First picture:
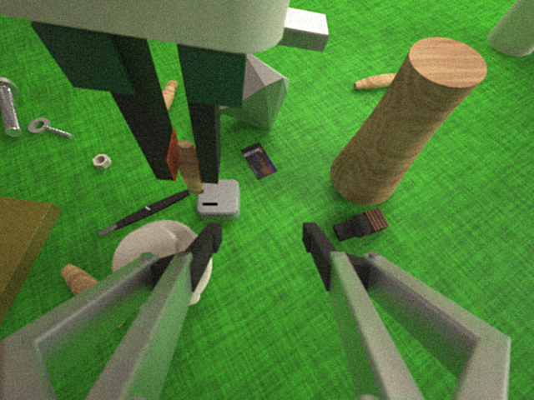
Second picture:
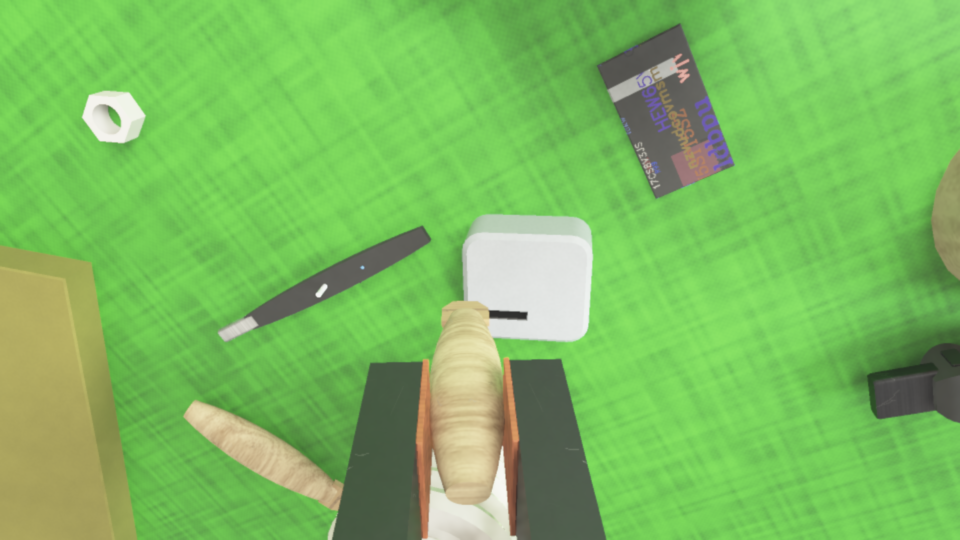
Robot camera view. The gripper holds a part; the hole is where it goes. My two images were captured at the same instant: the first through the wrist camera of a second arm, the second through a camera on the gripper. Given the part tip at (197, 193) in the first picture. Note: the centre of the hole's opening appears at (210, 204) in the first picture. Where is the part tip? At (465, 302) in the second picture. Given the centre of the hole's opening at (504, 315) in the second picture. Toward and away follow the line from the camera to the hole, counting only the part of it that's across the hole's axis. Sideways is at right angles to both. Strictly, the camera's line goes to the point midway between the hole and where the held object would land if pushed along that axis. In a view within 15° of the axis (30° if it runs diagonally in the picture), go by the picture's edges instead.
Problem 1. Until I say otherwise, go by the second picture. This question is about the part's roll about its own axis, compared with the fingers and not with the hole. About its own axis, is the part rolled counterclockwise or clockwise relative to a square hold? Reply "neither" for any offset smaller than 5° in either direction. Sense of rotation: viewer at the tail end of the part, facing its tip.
neither

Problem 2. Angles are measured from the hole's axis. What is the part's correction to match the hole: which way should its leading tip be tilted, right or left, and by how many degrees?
Right, 9 degrees

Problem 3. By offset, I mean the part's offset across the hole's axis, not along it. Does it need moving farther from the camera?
Yes.

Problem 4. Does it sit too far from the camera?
No.
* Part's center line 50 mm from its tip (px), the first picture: (189, 160)
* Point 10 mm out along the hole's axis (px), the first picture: (207, 199)
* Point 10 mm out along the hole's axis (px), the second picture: (500, 333)
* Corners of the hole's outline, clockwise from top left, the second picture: (482, 310), (526, 312), (526, 319), (482, 317)
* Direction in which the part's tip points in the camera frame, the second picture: [-0.03, -0.45, 0.89]
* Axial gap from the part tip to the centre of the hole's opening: 6.8 mm
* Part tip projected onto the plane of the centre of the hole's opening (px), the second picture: (468, 291)
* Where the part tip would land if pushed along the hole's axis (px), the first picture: (199, 196)

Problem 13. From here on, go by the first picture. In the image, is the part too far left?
Yes

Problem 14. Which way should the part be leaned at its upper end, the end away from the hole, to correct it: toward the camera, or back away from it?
Back away from it

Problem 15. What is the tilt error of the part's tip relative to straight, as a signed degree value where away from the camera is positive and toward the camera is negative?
+5°
